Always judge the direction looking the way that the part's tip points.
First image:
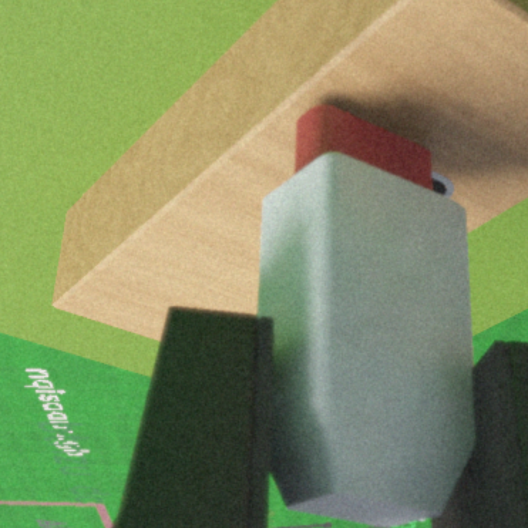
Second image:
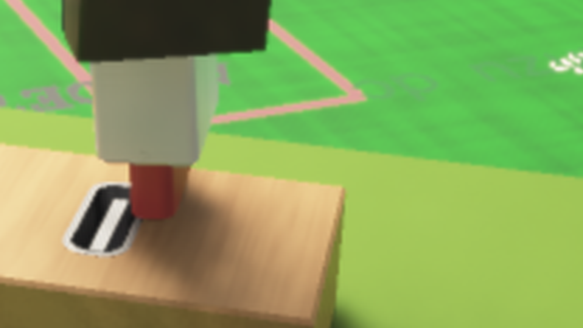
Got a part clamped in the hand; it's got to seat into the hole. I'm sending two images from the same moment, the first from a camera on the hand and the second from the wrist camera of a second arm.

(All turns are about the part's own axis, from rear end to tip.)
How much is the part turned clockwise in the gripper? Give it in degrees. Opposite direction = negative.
23.8
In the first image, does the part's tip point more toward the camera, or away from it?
away
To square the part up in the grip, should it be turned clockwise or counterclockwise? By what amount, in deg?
counterclockwise, 23.8°
